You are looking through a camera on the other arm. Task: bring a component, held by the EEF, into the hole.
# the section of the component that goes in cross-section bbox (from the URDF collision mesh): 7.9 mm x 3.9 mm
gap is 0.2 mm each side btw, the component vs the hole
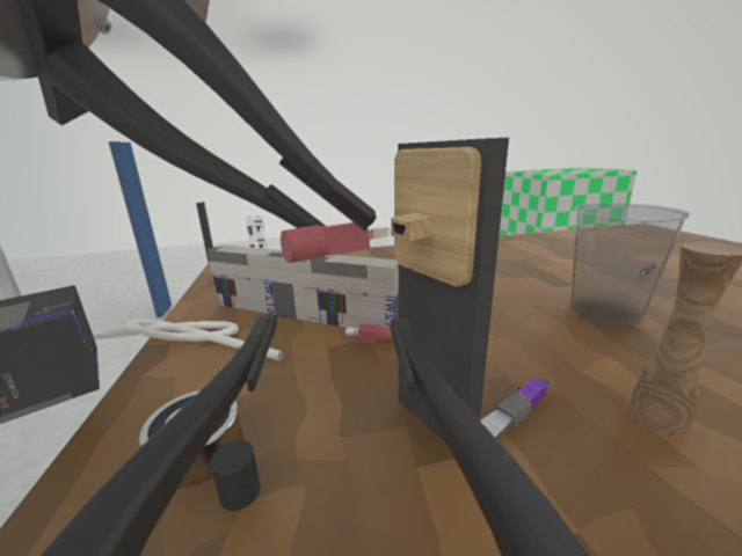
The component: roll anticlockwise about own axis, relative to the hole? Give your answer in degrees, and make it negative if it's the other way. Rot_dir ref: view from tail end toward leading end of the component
10
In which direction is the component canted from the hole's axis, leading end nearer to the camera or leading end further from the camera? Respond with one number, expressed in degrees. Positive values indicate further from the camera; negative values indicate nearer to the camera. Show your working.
If it were straight, the component would be seen about 55° from end-on
It's seen about 57° from end-on
Its tail end leans 57 - 55 = 2° further from the camera, so its leading end points nearer to the camera
So: -2
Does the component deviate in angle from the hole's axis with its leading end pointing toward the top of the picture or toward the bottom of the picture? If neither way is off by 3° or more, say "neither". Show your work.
Leading end at [383, 231]
30 mm back along its center line: [309, 243]
If it were straight, that would be at [311, 245]
The difference has a component of 2.6 px toward the top of the picture
At about 2.99 px/mm, that's 2.6 / 2.99 = 0.9 mm
Its tail end leans asin(0.9 / 30) = 2° that way, so its leading end points toward the bottom of the picture
So: neither
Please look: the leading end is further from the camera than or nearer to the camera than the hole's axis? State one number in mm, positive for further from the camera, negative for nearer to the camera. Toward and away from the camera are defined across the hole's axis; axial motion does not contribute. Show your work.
Leading end at [383, 231], hole at [399, 229]
Gap along the axis ≈ 9.6 mm
Pushed straight in, it lands at [403, 227]
Its miss has a component of 4.5 px nearer to the camera
Scale that way ≈ 1.58 px/mm
Offset = 4.5 / 1.58 = 2.8 mm
So: -2.8
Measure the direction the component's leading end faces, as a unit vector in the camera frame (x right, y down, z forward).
[0.87, -0.19, 0.46]
